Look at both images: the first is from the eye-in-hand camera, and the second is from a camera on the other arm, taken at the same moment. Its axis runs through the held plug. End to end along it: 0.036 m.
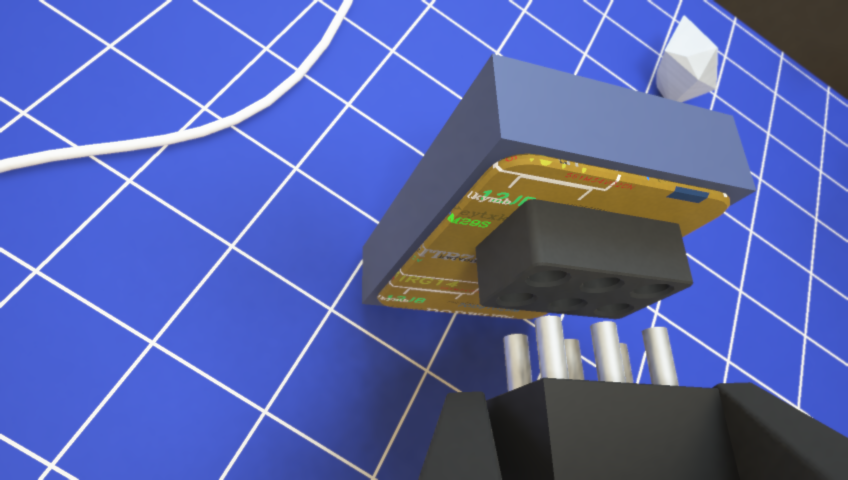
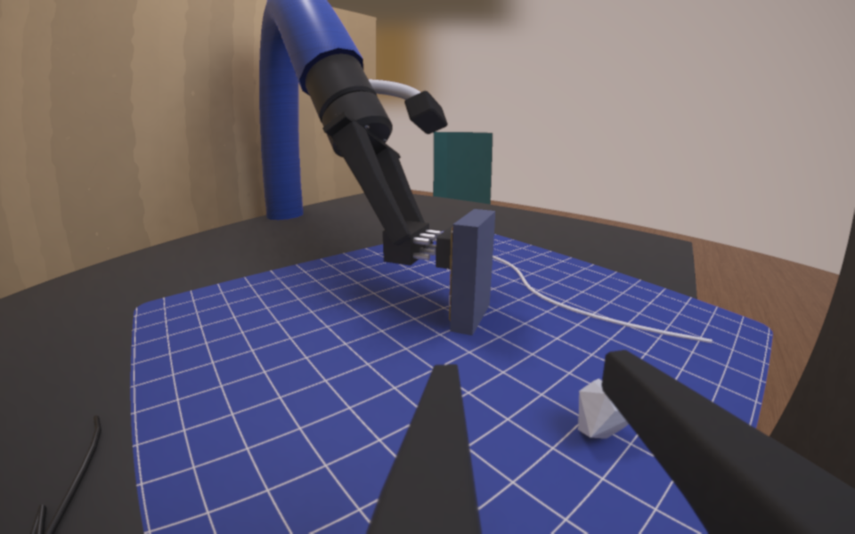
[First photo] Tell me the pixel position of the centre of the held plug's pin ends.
(584, 333)
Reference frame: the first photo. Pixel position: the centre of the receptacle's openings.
(583, 295)
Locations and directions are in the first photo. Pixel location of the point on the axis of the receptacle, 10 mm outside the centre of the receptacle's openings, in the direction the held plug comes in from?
(591, 344)
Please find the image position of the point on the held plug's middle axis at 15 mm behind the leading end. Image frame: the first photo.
(595, 412)
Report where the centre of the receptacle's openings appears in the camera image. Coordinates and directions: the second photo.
(443, 245)
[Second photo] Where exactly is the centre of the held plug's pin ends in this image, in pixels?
(434, 245)
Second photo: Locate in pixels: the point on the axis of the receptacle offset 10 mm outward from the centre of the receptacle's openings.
(431, 244)
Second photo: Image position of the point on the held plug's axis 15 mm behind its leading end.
(417, 243)
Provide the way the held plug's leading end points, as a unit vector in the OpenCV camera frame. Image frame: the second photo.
[0.92, 0.14, -0.36]
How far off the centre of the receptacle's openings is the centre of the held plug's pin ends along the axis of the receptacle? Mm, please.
7.8 mm
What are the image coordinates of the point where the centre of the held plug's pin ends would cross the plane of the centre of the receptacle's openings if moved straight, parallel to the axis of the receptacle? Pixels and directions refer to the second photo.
(444, 246)
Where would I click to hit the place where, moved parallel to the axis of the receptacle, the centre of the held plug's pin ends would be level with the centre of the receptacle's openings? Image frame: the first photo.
(578, 296)
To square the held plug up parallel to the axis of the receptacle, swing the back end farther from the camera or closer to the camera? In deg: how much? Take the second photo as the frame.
0°
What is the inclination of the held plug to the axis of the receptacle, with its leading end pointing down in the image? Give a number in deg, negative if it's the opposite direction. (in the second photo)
0
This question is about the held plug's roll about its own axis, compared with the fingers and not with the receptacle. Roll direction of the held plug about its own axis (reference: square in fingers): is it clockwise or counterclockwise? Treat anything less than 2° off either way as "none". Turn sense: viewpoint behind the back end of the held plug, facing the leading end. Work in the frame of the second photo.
clockwise
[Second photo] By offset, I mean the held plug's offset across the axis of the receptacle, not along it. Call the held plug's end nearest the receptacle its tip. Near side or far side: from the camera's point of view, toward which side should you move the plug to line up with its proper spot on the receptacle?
Near side
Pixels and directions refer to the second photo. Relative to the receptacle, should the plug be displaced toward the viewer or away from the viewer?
Toward the viewer
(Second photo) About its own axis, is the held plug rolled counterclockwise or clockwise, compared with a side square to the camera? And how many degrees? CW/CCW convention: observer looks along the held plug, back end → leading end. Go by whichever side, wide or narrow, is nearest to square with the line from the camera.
19° clockwise
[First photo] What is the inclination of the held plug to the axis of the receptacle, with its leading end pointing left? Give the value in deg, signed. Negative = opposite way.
0
